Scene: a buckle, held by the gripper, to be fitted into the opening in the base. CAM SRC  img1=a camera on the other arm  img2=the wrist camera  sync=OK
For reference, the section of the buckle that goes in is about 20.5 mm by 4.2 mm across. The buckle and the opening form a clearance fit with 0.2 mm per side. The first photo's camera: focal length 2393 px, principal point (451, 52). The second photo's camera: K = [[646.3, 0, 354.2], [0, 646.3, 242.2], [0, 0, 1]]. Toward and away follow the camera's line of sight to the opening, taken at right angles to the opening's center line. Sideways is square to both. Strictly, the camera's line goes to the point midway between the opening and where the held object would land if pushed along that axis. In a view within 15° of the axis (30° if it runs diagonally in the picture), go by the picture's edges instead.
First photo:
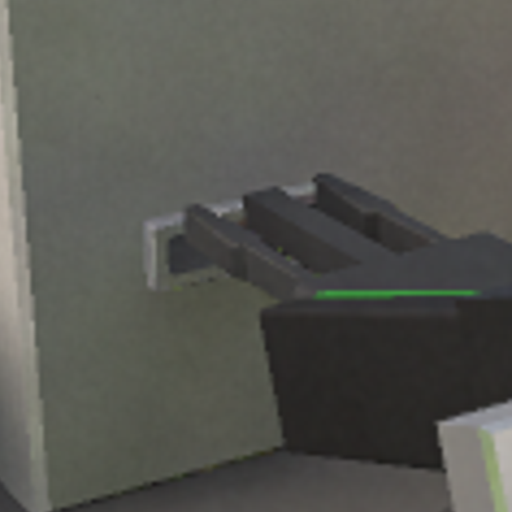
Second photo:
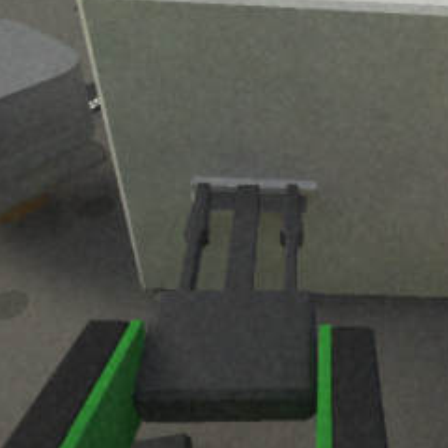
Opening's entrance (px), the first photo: (252, 237)
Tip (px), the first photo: (258, 206)
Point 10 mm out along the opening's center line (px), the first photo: (293, 264)
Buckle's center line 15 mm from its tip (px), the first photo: (327, 246)
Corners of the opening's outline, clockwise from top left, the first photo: (166, 237), (332, 199), (334, 237), (168, 276)
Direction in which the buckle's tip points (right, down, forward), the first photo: [-0.55, -0.23, 0.80]
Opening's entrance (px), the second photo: (254, 202)
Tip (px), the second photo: (248, 192)
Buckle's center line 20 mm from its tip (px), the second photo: (241, 266)
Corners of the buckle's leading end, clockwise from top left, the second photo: (198, 182), (298, 184), (297, 201), (200, 200)
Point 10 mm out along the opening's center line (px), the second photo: (249, 235)
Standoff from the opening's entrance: 3.0 mm
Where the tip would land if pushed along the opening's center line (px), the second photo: (250, 182)
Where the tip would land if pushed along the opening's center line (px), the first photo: (246, 199)

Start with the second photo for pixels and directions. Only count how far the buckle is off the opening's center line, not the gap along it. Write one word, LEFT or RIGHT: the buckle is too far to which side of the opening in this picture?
LEFT

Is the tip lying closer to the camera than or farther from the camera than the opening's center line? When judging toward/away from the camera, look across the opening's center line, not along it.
Closer

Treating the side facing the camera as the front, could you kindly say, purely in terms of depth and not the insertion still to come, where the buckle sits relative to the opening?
In front of it
